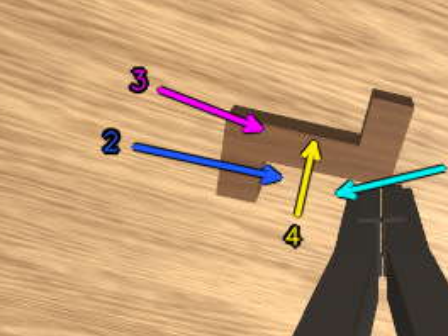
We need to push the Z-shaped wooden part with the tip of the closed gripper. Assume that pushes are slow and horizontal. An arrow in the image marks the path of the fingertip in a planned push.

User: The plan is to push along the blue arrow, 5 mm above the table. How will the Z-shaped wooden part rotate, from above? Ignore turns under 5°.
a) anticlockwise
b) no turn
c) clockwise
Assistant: a
